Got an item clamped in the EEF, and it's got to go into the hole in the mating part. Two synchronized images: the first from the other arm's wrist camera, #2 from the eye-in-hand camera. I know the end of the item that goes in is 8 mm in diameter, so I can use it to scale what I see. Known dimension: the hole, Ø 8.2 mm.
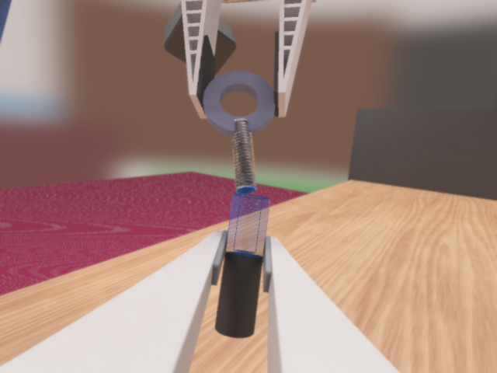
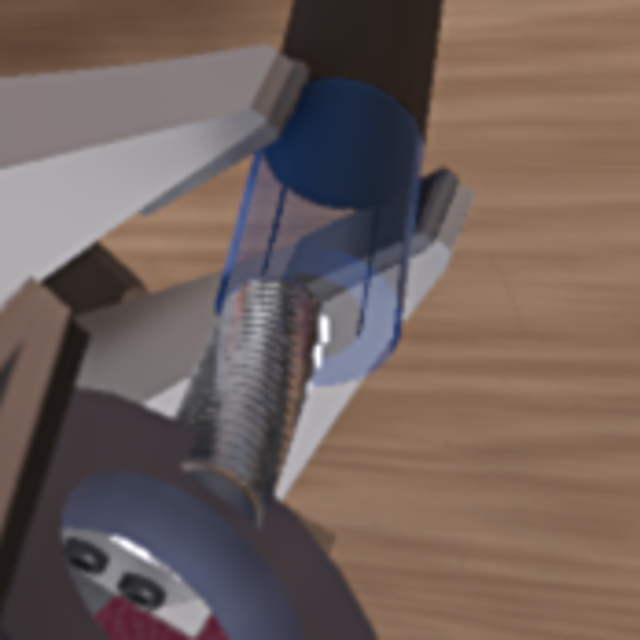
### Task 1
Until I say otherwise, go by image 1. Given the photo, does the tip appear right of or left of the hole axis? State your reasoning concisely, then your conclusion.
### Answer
Tip at (246, 190), hole at (251, 196)
Gap along the axis ≈ 2.0 mm
Pushed straight in, it lands at (245, 195)
Its miss has a component of 6.3 px left
Scale that way ≈ 2.71 px/mm
Offset = 6.3 / 2.71 = 2.3 mm
So: left
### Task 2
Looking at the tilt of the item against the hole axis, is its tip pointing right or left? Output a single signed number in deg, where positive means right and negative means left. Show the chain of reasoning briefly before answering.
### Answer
Tip at (246, 190)
50 mm back along its center line: (237, 81)
If it were straight, that would be at (262, 64)
The difference has a component of 24.2 px left
At about 2.44 px/mm, that's 24.2 / 2.44 = 9.9 mm
Its rear end leans asin(9.9 / 50) = 11° that way, so its tip points right
So: 11
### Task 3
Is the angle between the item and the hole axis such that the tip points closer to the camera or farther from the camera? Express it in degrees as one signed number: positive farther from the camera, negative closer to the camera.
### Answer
-14
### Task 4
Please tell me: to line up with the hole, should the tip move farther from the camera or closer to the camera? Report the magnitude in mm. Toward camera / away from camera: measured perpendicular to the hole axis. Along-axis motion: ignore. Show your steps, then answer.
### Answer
Image 1: tip at (246, 190), hole at (251, 196)
Image 2: tip at (274, 323), hole at (308, 317)
Let g be the gap along the axis, d the offset away from image 1's camera, and s the offset to the right in image 1
s ≈ -2.3 mm
In image 1 it looks 2.0 mm out along the axis: 1.0 g - 0.1 d = 2.0
In image 2 it looks 0.9 mm out along the axis: 0.67 g - 0.64 d + 0.36 s = 0.9
Solving: g = 1.9 mm, d = -0.7 mm
So: farther, 0.7 mm
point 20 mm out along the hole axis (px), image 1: (258, 144)
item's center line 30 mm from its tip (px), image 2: (192, 536)
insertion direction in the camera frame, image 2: [0.10, -0.52, 0.85]
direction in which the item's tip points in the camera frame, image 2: [0.11, -0.24, 0.96]
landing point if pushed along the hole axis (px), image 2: (277, 306)
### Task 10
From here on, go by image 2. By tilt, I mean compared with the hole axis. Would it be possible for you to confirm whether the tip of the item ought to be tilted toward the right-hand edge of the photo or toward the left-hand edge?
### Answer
It ought to be tilted toward the left-hand edge.
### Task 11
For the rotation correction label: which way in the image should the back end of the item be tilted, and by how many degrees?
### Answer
Right, 4°
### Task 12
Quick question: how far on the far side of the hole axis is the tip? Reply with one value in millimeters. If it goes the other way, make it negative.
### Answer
-0.5
